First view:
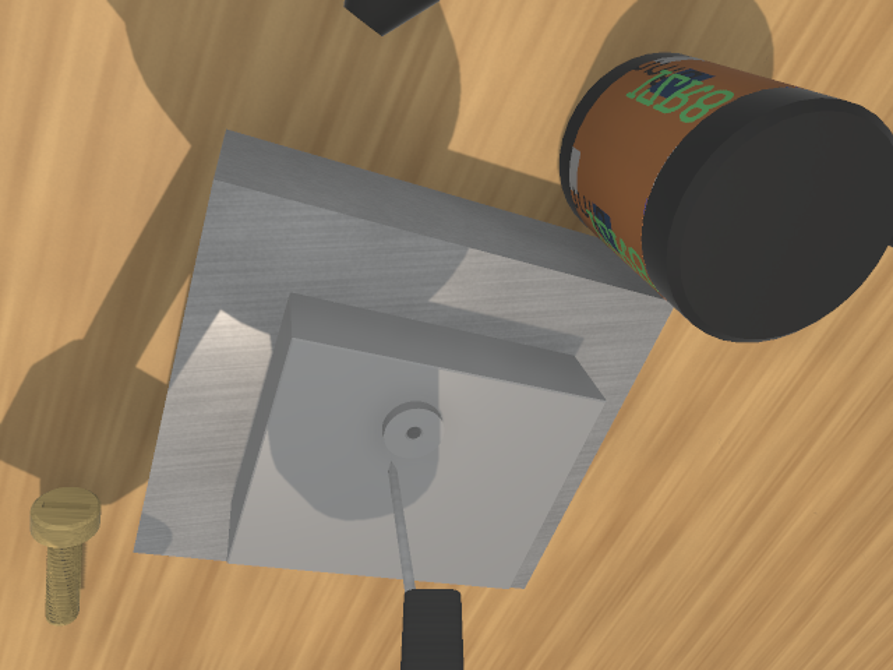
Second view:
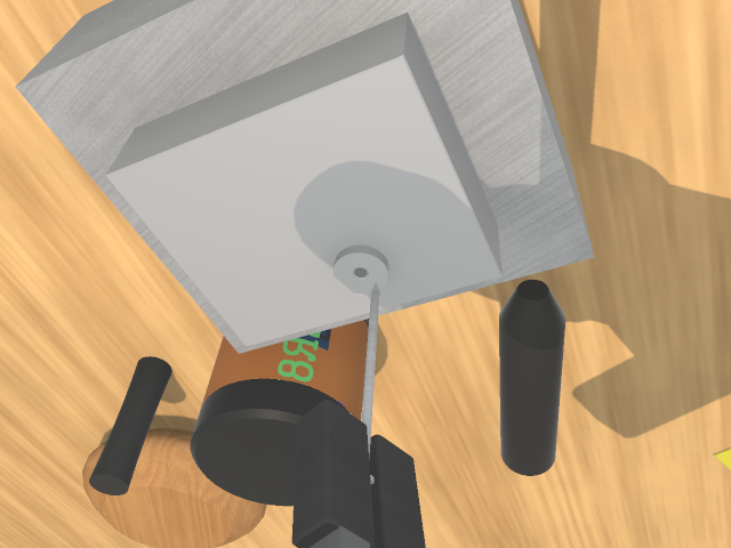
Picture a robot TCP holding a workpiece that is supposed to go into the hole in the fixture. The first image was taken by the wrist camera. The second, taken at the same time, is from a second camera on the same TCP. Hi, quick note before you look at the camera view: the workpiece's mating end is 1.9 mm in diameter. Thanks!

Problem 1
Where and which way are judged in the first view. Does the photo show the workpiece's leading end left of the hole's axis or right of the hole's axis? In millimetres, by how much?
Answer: 6.2 mm left
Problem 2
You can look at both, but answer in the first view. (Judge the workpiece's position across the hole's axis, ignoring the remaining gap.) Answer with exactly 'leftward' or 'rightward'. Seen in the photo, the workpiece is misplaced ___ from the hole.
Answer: leftward
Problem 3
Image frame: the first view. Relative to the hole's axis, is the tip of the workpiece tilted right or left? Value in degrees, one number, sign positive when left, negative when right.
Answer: -3
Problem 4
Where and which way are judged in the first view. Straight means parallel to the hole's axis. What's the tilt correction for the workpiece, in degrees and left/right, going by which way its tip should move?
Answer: 3° left
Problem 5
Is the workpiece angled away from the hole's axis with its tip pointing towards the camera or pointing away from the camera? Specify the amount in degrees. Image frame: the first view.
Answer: 0°
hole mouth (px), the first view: (414, 434)
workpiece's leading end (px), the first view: (391, 462)
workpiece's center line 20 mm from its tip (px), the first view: (401, 533)
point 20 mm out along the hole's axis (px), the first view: (431, 496)
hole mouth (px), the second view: (360, 273)
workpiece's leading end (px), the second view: (376, 283)
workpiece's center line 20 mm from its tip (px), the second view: (371, 346)
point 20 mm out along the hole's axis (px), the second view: (352, 334)
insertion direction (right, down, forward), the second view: [0.08, -0.67, 0.74]
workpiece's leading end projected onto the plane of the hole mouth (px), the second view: (378, 260)
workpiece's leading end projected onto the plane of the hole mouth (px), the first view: (386, 438)
